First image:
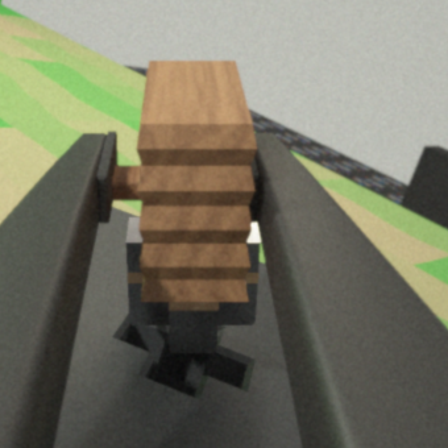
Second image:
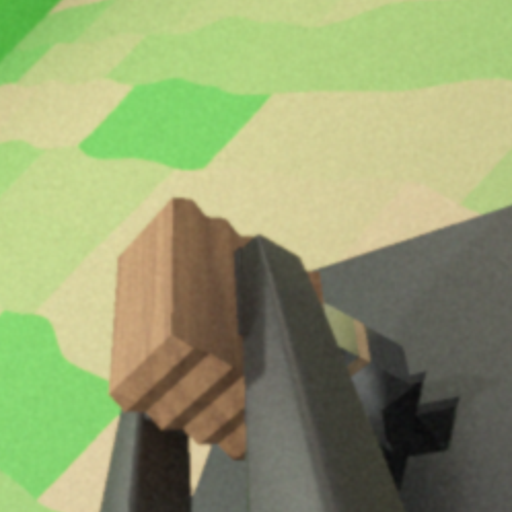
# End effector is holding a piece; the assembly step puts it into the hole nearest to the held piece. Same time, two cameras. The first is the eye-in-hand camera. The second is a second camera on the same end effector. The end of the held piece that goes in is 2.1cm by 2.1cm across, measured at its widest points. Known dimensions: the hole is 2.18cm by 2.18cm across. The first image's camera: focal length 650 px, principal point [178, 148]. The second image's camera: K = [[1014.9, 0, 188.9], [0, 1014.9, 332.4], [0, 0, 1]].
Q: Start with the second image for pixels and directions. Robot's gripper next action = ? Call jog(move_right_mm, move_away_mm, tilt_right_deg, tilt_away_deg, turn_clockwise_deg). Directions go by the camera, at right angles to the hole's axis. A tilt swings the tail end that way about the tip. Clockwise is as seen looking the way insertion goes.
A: jog(-0.5, -2.2, 18, 0, 15)
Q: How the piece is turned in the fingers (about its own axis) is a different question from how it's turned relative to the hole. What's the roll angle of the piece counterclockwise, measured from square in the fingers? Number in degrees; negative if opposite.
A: 0
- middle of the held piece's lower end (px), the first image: [191, 312]
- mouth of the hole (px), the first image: [185, 348]
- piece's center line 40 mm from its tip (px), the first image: [194, 92]
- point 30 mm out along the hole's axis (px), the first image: [238, 189]
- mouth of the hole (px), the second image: [385, 436]
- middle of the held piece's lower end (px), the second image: [361, 404]
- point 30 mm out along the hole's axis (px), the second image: [274, 308]
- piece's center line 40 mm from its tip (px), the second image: [145, 293]
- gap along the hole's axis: 6 mm
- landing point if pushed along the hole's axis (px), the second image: [381, 427]
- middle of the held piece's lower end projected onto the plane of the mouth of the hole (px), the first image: [182, 340]
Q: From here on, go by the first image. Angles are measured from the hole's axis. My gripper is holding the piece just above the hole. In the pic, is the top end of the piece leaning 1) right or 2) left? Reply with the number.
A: 2
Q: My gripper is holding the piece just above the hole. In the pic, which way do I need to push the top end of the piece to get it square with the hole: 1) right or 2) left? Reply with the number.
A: 1
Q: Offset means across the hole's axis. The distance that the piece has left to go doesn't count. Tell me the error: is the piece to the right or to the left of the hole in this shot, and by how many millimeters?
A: To the left, 1 millimeter
